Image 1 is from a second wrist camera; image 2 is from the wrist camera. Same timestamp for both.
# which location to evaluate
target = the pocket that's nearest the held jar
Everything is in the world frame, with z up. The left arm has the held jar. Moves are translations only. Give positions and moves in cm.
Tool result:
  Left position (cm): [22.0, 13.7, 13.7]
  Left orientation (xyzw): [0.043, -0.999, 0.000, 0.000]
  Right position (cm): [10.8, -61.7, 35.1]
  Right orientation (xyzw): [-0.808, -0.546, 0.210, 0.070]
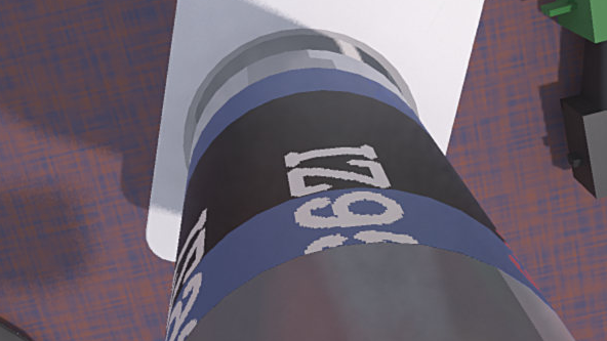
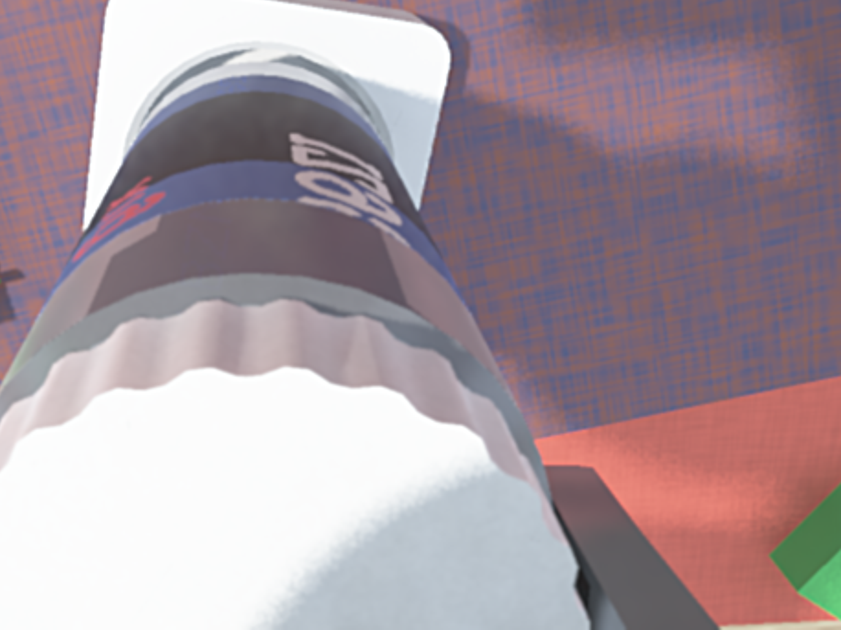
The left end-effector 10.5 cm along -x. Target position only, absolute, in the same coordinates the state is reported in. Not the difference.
[11.5, 13.7, 13.7]
